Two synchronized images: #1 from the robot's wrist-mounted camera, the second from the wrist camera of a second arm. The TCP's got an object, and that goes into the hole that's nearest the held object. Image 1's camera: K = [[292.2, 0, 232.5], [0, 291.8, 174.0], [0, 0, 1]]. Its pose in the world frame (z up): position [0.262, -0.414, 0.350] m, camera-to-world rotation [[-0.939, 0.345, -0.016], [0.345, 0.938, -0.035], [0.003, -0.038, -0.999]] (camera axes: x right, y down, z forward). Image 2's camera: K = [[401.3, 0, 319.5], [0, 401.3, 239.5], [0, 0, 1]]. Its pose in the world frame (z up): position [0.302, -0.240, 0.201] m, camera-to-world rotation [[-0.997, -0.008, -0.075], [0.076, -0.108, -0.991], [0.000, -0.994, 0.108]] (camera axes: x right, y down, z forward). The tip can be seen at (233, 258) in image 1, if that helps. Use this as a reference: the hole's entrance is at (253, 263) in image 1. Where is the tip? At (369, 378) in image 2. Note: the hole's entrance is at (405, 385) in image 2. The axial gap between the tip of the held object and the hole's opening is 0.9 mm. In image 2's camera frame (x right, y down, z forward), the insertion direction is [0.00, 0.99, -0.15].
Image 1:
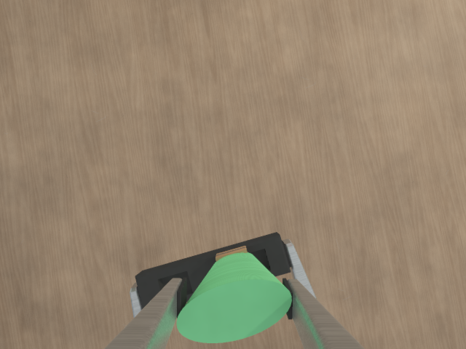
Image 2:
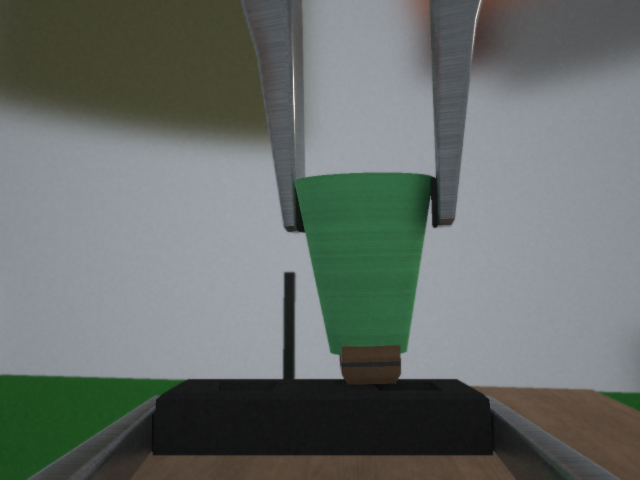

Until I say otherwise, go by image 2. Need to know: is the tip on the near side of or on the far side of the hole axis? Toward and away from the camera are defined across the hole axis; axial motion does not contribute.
Far side
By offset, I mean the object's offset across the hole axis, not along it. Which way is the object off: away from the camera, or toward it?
away
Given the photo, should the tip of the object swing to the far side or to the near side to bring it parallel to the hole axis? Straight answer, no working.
Near side
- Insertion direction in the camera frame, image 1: [0.01, 0.08, 1.00]
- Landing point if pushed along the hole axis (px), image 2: (369, 381)
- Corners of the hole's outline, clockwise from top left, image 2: (372, 381), (430, 381), (443, 390), (378, 390)
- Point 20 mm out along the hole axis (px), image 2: (403, 319)
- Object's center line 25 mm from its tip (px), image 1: (233, 273)
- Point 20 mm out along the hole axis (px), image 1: (255, 272)
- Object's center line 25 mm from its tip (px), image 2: (367, 301)
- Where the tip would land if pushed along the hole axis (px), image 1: (233, 258)
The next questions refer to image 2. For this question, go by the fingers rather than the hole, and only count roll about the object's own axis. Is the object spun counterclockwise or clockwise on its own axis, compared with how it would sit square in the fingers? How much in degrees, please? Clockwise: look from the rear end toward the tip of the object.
16.4 deg counterclockwise
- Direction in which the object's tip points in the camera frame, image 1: [0.00, -0.03, 1.00]
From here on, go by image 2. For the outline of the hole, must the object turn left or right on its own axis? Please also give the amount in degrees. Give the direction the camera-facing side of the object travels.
0.1 deg left
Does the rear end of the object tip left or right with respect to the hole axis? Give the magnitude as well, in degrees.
0.3 deg left
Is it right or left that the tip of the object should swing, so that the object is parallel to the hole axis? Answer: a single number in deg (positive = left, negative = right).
0.3
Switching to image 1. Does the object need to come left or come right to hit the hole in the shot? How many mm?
Right, 11.8 mm
